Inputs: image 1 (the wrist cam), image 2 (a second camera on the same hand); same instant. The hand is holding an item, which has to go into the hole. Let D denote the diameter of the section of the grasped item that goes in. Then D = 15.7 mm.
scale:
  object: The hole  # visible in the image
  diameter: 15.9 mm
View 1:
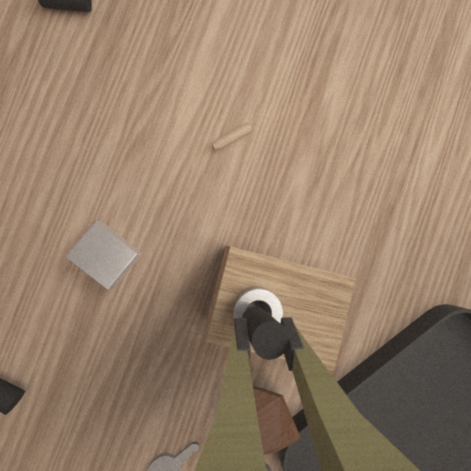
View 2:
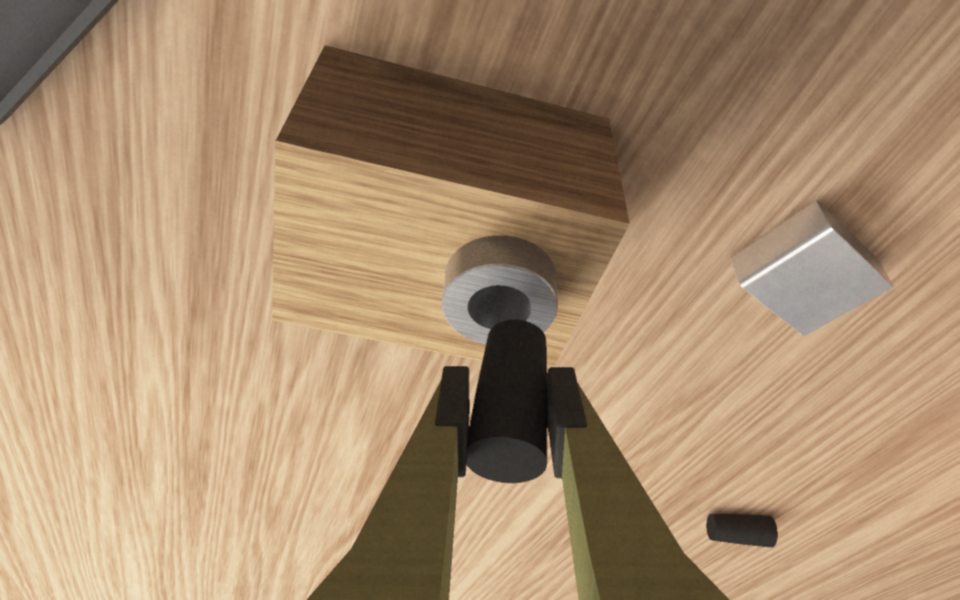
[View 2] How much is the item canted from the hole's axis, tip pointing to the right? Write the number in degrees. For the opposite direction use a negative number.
+4
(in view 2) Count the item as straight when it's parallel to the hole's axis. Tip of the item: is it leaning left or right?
Right.
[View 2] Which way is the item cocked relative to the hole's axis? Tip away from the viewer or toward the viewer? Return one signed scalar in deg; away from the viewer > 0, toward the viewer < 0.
+1
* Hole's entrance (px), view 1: (258, 313)
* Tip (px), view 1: (254, 319)
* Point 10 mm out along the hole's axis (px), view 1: (261, 318)
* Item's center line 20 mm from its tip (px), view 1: (263, 331)
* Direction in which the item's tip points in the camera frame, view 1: [-0.16, 0.00, 0.99]
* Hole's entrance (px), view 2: (499, 308)
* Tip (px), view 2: (516, 340)
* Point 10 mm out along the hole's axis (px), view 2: (498, 338)
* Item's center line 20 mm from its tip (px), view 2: (510, 409)
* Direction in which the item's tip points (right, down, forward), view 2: [0.11, -0.70, 0.71]
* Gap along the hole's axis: 10.5 mm
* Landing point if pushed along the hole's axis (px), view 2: (517, 308)
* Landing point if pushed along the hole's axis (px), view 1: (251, 314)
